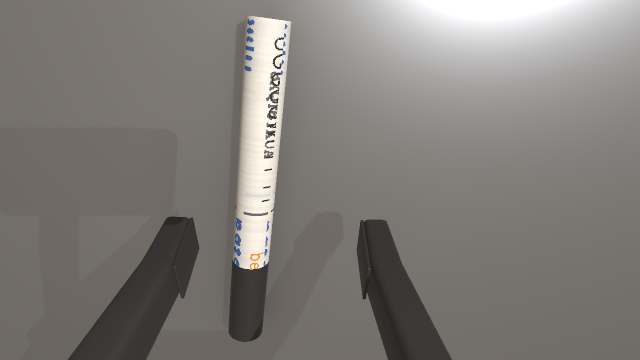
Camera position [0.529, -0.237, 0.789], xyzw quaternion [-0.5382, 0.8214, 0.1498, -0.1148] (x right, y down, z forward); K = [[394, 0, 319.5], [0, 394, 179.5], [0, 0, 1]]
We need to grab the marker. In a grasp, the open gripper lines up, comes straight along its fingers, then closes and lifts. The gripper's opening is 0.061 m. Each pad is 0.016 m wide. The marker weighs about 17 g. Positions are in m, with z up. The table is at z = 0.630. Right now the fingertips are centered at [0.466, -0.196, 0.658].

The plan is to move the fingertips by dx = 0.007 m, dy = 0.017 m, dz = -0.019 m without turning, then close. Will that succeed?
Yes

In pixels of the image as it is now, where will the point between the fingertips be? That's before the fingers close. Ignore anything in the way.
[237, 213]
